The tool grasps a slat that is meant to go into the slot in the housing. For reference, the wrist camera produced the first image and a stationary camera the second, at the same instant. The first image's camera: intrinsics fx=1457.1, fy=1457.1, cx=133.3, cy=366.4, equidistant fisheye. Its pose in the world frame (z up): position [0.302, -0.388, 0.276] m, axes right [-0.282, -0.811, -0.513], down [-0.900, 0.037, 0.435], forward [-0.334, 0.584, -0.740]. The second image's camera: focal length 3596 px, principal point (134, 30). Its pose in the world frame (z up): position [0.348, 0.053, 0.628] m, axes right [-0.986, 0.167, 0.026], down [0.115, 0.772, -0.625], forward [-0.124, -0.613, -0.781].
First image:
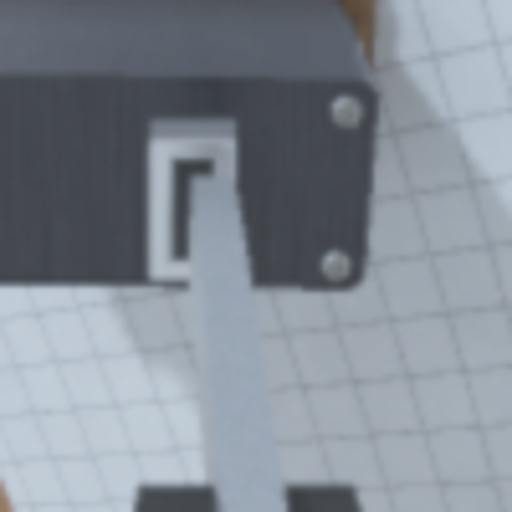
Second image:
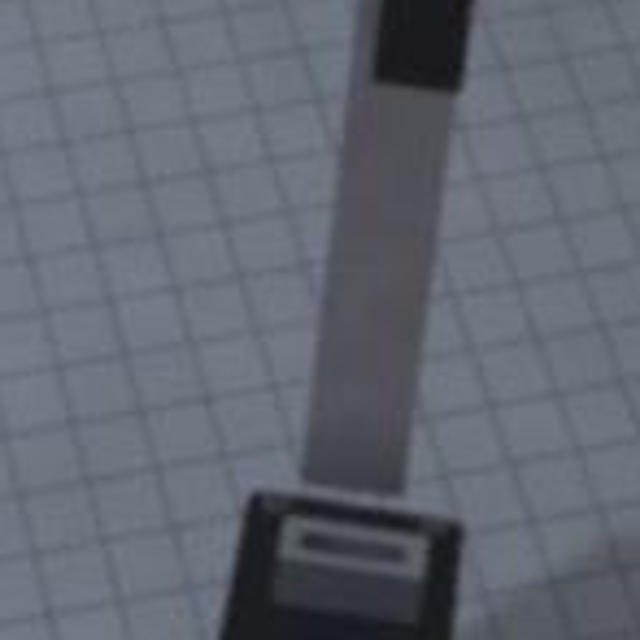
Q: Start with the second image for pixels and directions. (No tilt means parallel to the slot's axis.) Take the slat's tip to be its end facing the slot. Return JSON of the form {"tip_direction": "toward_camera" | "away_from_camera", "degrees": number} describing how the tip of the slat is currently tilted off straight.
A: {"tip_direction": "toward_camera", "degrees": 2}
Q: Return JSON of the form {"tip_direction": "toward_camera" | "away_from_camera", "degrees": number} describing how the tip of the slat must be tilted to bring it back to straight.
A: {"tip_direction": "away_from_camera", "degrees": 2}
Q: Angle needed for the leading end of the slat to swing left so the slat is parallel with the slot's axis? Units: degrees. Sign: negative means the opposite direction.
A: 1
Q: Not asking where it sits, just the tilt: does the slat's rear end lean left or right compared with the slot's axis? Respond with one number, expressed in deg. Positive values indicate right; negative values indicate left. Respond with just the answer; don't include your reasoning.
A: -1
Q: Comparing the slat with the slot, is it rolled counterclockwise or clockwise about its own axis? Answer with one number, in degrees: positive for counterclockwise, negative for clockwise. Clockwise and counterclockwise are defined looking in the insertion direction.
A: 0
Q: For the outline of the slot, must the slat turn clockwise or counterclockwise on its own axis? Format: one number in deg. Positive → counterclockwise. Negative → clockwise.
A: 0
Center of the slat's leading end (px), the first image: (211, 229)
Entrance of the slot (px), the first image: (192, 212)
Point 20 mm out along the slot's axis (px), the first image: (192, 266)
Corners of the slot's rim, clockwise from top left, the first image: (171, 160), (215, 161), (212, 263), (170, 262)
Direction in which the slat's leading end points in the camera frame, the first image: [0.00, -0.49, 0.87]
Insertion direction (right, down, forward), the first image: [0.03, -0.51, 0.86]
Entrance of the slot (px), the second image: (354, 544)
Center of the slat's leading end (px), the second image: (352, 483)
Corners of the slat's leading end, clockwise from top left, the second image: (302, 467), (405, 482), (403, 499), (299, 485)
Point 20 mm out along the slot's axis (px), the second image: (368, 445)
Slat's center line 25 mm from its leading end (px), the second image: (368, 355)
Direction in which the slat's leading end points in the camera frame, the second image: [-0.09, 0.93, 0.35]
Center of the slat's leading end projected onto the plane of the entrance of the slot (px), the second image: (345, 534)
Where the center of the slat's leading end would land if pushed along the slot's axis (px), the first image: (210, 202)
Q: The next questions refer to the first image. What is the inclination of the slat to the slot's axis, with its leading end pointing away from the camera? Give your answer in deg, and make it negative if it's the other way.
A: 1
